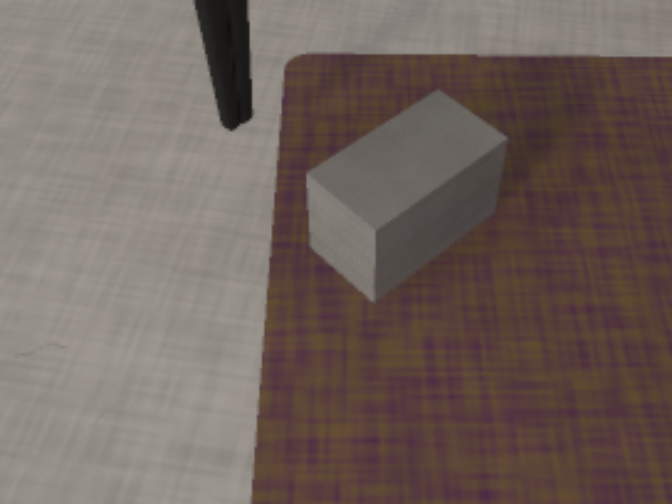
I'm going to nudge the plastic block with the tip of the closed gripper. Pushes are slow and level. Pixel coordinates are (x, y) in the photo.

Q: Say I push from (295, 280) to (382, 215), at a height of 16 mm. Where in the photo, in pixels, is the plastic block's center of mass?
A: (406, 193)

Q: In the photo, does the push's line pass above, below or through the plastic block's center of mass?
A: Through it

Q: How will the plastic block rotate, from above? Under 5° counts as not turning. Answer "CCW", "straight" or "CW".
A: straight
